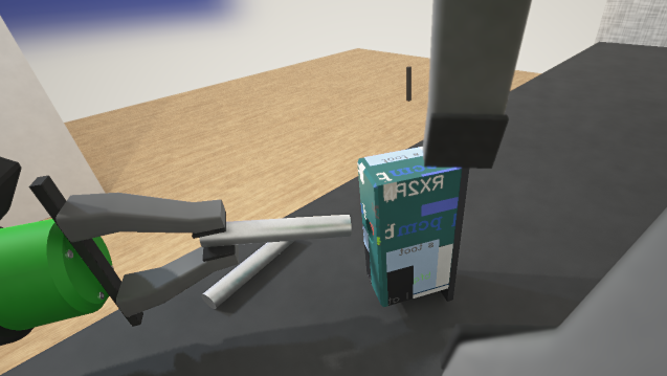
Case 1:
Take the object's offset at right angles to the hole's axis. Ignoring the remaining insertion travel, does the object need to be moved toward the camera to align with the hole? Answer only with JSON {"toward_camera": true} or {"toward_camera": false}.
{"toward_camera": true}
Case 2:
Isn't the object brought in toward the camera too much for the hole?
No
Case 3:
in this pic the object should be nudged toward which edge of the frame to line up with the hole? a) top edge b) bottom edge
b
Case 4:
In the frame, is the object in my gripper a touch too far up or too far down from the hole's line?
up
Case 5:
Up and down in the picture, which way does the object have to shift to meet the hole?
Down
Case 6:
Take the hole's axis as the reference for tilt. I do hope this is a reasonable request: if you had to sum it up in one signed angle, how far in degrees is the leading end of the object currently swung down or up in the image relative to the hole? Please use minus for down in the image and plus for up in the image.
-9°
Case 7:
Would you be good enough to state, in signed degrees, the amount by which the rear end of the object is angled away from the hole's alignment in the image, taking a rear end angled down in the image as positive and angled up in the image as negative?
-9°
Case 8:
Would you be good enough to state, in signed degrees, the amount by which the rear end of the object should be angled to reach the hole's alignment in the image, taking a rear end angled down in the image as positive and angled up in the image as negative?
+9°
